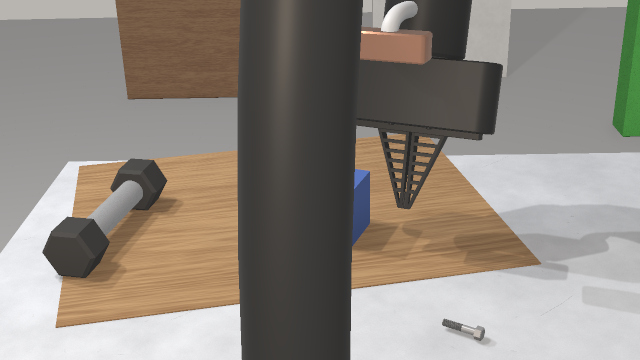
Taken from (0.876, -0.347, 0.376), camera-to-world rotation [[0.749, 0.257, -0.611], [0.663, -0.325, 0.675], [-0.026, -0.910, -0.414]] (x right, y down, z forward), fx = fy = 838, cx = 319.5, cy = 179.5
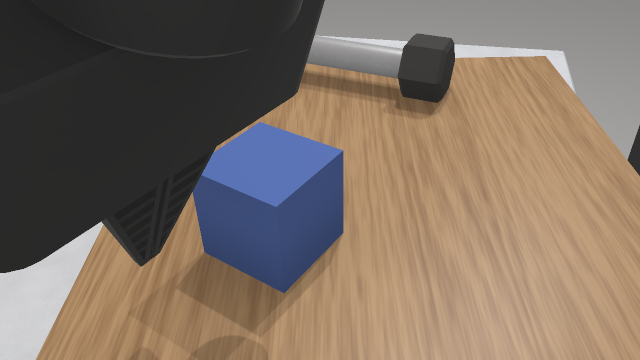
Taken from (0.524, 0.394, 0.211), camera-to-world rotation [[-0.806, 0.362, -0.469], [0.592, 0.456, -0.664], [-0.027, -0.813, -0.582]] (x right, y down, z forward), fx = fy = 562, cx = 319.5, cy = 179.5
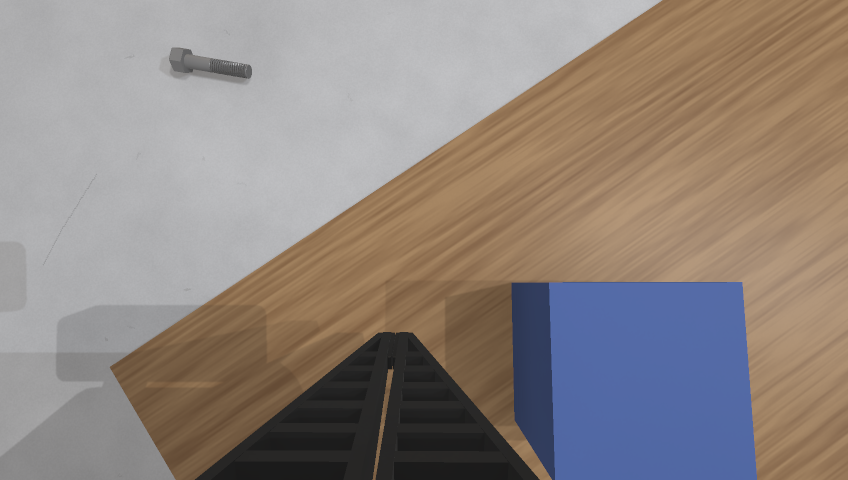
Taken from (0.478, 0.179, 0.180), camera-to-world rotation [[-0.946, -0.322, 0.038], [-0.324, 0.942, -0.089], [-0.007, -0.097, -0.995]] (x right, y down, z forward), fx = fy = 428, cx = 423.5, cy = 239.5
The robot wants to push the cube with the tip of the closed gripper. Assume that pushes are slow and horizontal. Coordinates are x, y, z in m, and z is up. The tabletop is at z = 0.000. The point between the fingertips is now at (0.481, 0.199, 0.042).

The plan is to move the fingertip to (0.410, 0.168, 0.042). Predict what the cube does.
It slides, and turns clockwise by about 25° (seen from above).
